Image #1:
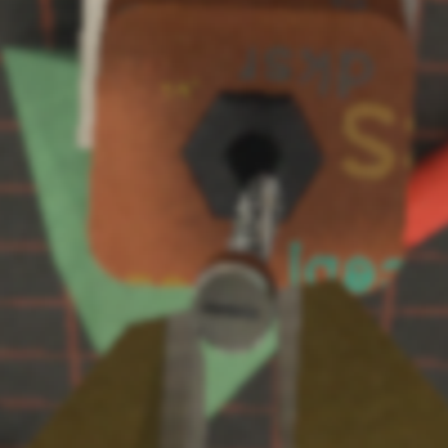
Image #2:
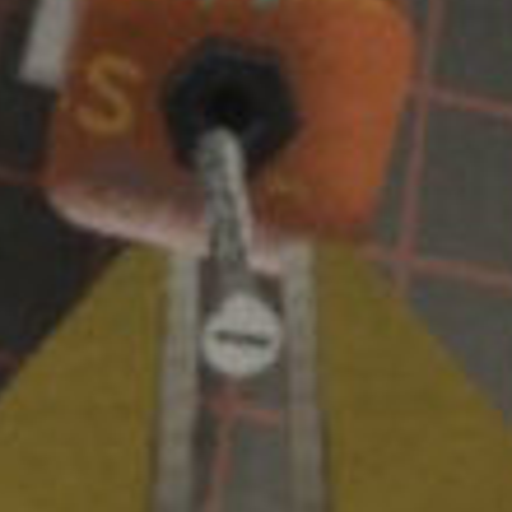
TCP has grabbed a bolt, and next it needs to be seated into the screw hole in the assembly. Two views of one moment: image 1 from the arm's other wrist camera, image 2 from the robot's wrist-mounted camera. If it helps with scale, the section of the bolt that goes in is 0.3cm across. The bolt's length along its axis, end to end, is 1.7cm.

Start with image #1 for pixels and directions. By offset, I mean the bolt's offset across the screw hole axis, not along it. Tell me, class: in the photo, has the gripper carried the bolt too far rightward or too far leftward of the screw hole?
It has carried it too far rightward.
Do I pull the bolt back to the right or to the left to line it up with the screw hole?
left
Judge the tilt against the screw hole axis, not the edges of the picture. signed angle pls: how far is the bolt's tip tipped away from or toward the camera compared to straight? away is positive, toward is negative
+7°
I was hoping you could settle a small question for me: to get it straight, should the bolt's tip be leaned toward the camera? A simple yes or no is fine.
Yes
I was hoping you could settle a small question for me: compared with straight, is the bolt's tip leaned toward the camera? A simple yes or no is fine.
No
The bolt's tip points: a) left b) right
b
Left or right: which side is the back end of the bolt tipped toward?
Left
